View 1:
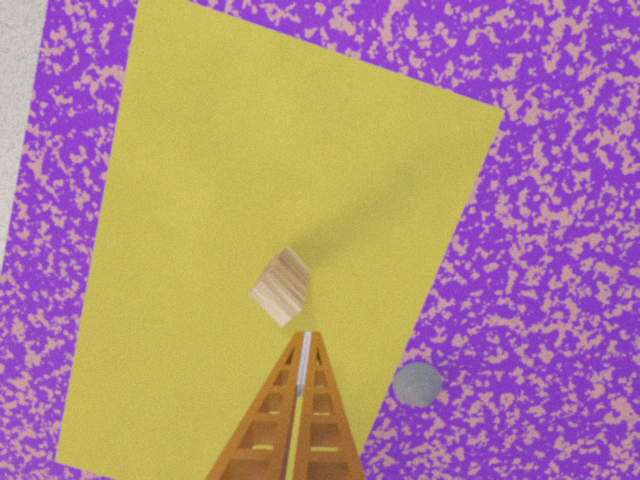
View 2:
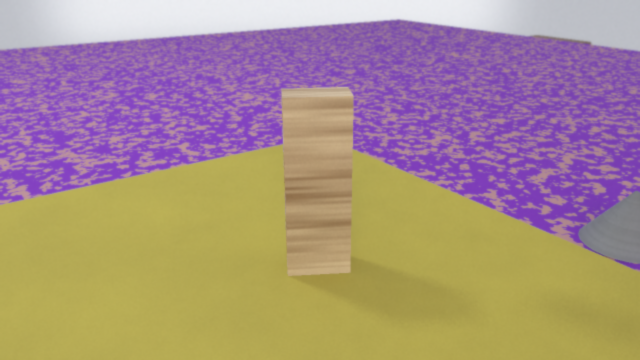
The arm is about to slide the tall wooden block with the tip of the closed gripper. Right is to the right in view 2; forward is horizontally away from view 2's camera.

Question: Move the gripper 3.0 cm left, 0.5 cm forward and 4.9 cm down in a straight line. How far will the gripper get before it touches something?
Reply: All the way
